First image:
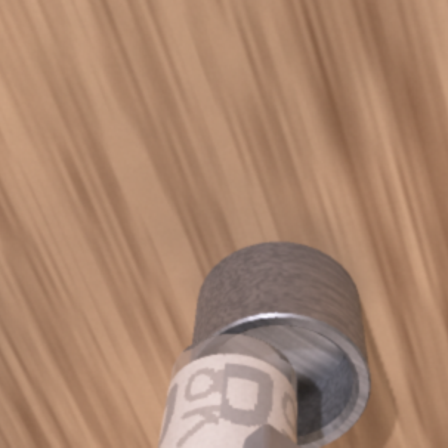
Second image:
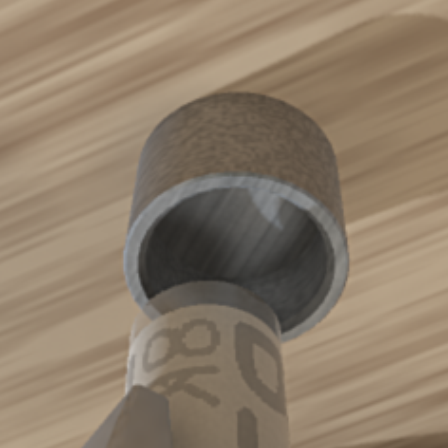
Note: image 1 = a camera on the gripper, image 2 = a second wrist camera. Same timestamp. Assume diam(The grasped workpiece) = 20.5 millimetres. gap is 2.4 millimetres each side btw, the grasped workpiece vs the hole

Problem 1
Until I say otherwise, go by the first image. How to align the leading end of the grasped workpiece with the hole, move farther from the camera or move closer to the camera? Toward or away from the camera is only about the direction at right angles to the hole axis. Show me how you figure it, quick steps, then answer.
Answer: The first image: leading end at (234, 372), hole at (279, 388)
The second image: leading end at (205, 326), hole at (236, 267)
Let g be the gap along the axis, d the offset away from the first image's camera, and s the offset to the right in the first image
s ≈ -7.5 mm
In the first image it looks -2.4 mm out along the axis: 0.72 g + 0.7 d + 0.02 s = -2.4
In the second image it looks -4.1 mm across the axis (right is positive): 0.98 d - 0.18 s = -4.1
Solving: g = 2.3 mm, d = -5.6 mm
Final answer: Farther

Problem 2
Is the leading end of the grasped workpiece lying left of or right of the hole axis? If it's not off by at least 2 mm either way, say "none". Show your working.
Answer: Leading end at (234, 372), hole at (279, 388)
Gap along the axis ≈ 2.3 mm
Pushed straight in, it lands at (235, 361)
Its miss has a component of 44.4 px left
Scale that way ≈ 5.93 px/mm
Offset = 44.4 / 5.93 = 7.5 mm
Final answer: Left

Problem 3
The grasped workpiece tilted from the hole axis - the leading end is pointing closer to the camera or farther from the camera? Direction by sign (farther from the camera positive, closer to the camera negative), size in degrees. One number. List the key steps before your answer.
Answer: If it were straight, the grasped workpiece would be seen about 45° from end-on
It's seen about 47° from end-on
Its tail end leans 47 - 45 = 2° farther from the camera, so its leading end points closer to the camera
Final answer: -2
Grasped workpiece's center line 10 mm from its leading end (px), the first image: (229, 424)
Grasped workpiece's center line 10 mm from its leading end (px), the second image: (205, 388)
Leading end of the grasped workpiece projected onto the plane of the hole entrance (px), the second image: (206, 313)
